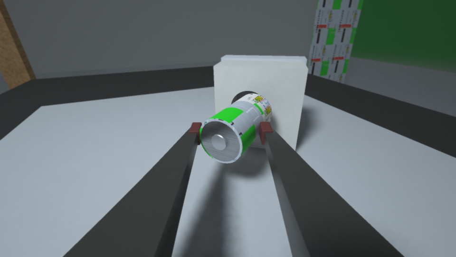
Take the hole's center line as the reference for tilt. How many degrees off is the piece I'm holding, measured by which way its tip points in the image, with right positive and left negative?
15°
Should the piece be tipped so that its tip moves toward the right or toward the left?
Its tip should move toward the left.
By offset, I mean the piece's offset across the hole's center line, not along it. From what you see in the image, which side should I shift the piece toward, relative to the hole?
The left
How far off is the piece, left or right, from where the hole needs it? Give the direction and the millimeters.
6 mm right
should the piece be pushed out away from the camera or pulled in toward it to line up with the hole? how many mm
pushed out away from the camera, 4 mm
